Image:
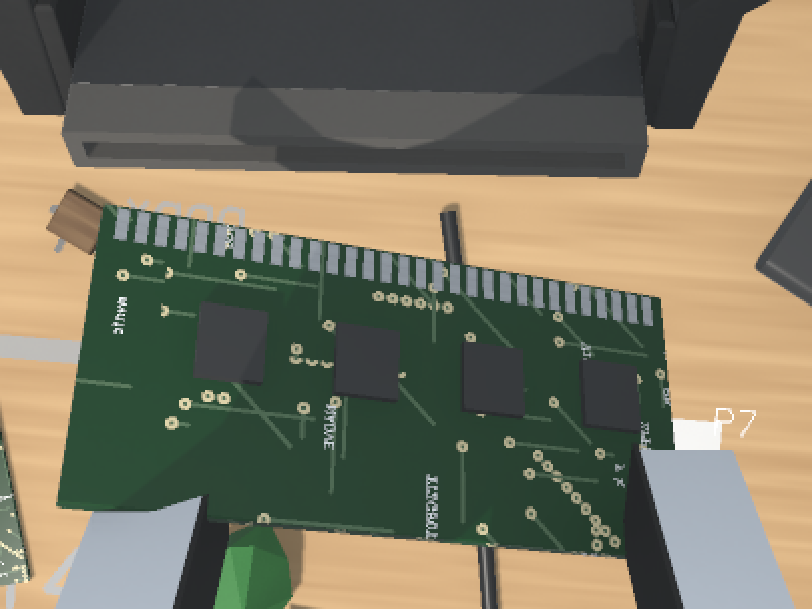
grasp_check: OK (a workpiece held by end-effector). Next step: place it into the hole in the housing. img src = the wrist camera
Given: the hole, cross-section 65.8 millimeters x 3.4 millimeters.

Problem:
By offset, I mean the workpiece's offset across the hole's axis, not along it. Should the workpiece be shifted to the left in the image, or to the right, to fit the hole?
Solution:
It should be shifted to the left.
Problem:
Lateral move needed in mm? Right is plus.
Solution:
-5.2 mm
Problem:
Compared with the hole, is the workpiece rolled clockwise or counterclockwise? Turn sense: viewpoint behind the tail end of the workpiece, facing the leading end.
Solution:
Clockwise
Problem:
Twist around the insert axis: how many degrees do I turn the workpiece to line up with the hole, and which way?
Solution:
18°, counterclockwise
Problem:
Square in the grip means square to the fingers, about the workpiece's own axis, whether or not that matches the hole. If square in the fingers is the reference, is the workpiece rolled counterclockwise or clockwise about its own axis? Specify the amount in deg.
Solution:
18° clockwise
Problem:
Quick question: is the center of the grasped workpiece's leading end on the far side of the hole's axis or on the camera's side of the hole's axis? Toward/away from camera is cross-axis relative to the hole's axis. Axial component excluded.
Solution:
Camera's side
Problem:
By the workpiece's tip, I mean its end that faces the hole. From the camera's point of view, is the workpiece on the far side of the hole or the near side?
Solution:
The near side
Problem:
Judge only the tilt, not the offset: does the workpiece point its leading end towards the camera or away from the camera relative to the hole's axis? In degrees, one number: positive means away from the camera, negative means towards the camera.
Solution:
-1
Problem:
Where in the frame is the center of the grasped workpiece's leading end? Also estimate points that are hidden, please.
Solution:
(401,256)
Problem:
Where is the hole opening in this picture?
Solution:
(359,155)
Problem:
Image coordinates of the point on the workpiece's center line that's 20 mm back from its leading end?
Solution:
(398,426)
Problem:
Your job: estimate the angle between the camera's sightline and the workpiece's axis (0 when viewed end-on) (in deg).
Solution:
61
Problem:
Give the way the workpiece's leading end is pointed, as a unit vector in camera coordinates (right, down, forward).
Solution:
[-0.01, -0.88, 0.47]
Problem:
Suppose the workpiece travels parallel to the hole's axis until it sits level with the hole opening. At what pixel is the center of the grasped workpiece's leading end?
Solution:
(404,129)
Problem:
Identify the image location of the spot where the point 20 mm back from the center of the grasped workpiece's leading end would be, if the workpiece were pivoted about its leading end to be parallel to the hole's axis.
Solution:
(398,425)
